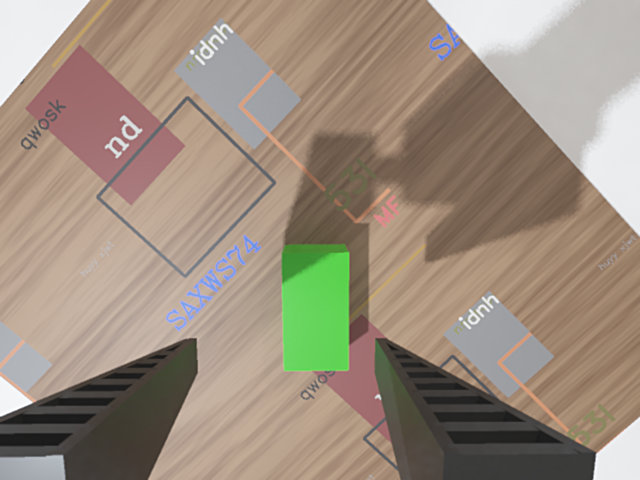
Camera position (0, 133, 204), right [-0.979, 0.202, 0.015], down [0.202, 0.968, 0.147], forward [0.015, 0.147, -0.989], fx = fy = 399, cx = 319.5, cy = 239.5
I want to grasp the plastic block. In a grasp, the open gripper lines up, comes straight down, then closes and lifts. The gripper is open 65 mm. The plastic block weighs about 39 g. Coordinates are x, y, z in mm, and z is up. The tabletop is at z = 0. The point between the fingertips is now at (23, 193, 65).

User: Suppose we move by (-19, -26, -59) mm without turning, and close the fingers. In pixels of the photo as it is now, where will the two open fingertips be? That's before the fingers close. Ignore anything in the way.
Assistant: (255, 248) and (384, 248)

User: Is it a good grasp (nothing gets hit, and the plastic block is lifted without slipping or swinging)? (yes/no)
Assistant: yes

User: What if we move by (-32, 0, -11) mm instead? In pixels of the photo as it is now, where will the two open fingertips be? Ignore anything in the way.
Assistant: (285, 326) and (450, 326)

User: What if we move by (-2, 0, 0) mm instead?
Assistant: (202, 354) and (379, 354)

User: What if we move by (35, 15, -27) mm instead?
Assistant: (146, 375) and (294, 375)

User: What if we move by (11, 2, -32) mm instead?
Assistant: (195, 332) and (341, 332)
